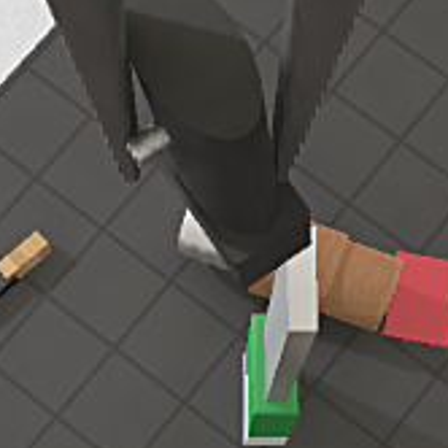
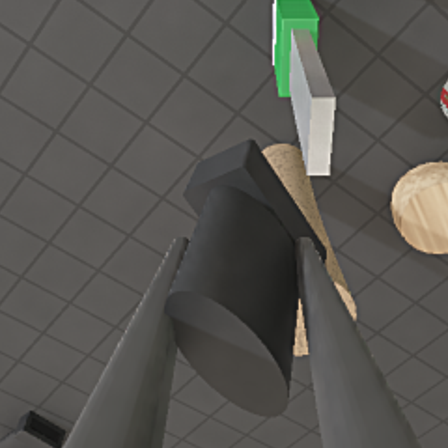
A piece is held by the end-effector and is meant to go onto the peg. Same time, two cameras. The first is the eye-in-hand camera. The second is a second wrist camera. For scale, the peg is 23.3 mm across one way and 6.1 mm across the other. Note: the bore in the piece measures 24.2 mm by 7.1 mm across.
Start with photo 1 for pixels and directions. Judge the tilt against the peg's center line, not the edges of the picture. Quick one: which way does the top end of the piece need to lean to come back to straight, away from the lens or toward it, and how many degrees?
Away from the lens, 2.7°
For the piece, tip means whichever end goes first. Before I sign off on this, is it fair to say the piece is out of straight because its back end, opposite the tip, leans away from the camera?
No
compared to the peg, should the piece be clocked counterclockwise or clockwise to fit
clockwise
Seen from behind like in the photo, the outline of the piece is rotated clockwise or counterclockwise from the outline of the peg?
counterclockwise
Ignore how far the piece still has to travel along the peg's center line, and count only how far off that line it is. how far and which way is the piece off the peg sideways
16.2 mm left
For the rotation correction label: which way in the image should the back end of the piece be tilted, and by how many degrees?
Right, 9.8°
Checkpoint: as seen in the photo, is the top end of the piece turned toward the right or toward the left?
left
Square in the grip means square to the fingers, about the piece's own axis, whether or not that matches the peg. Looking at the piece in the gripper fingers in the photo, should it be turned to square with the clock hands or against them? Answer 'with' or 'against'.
with
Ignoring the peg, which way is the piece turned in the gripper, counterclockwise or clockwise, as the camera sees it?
It's turned counterclockwise in the gripper.
